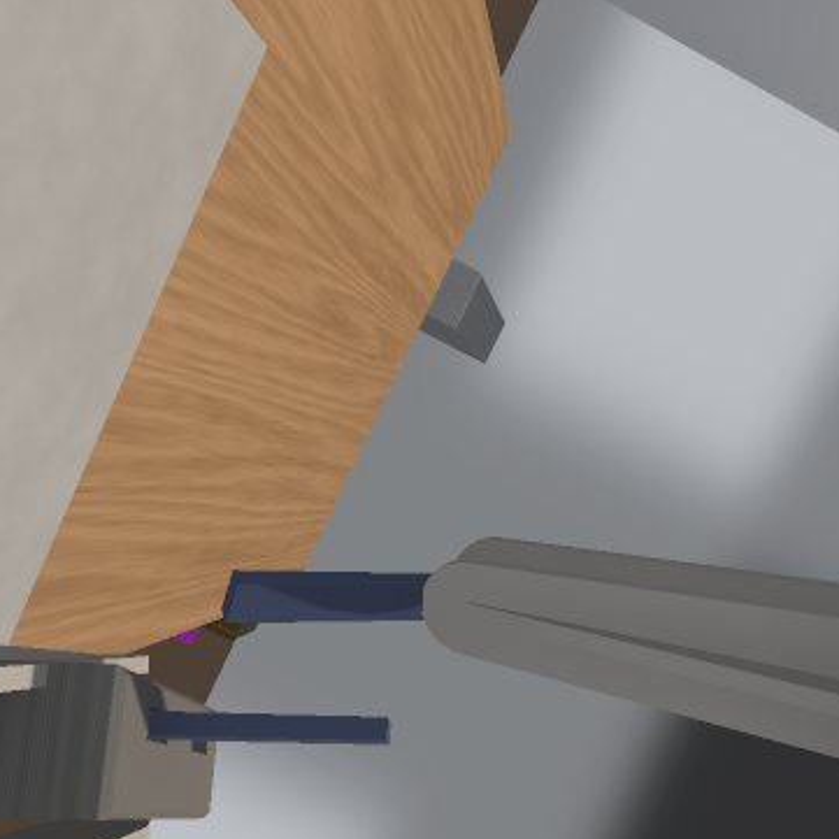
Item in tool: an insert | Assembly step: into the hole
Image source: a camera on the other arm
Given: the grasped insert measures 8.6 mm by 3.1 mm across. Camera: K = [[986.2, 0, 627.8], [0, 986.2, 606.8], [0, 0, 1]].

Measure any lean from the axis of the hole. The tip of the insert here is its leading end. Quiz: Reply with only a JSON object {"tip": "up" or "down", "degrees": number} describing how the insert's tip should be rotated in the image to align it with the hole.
{"tip": "up", "degrees": 5}
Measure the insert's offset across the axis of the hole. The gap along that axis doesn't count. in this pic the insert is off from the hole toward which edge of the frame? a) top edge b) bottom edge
a
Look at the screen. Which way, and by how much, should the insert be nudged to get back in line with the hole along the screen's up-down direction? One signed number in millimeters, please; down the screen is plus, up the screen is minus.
+22.1 mm
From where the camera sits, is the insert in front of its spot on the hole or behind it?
in front
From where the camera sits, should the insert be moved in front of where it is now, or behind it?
behind
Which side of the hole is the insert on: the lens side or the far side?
the lens side
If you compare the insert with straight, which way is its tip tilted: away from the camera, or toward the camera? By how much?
Toward the camera, 28 degrees
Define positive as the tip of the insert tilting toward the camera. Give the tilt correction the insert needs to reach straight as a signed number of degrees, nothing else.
-28
